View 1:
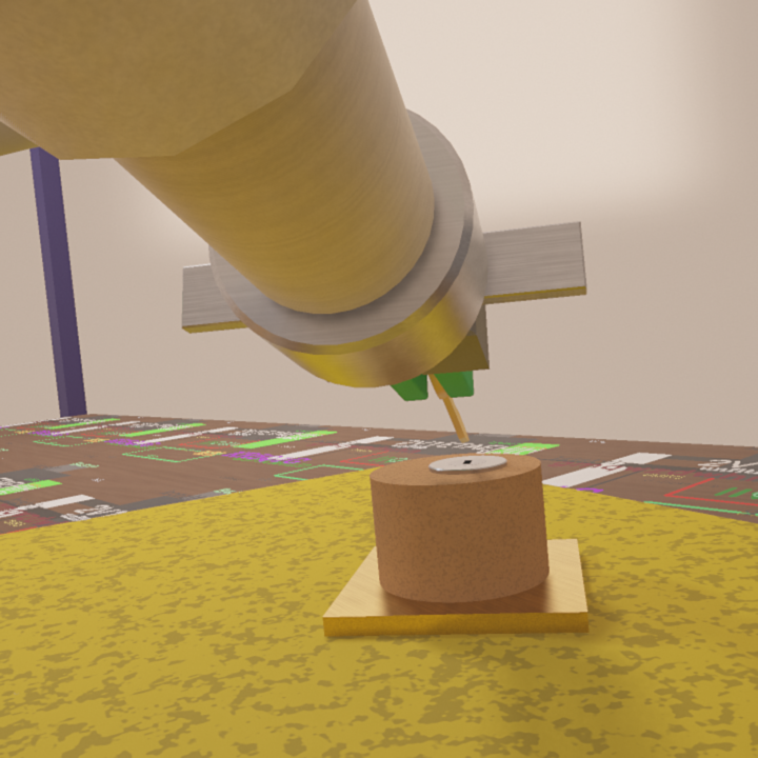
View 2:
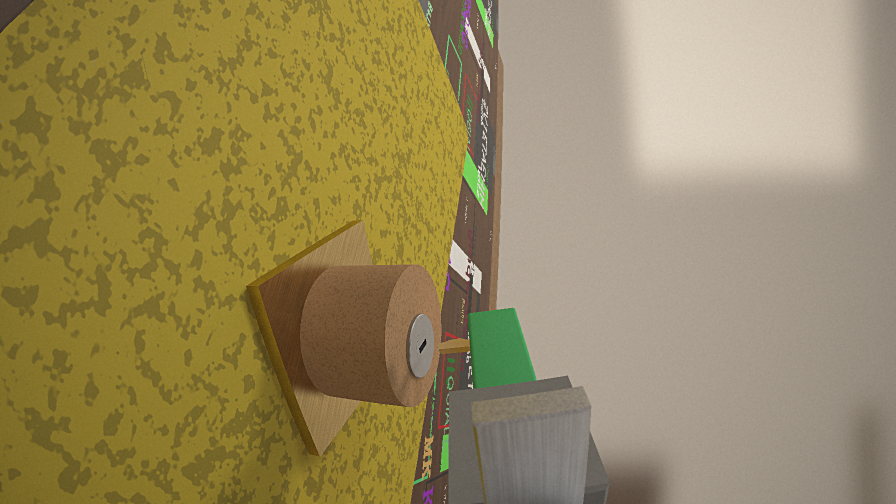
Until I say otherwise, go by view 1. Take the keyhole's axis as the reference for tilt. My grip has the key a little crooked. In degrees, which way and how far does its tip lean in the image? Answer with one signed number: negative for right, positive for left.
-16.8°
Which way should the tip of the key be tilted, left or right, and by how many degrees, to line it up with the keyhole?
Left, 16.8 degrees
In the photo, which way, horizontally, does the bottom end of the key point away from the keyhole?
Right
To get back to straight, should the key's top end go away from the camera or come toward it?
Away
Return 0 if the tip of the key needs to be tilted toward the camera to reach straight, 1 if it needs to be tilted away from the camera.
0
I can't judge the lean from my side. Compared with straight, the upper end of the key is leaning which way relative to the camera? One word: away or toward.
toward
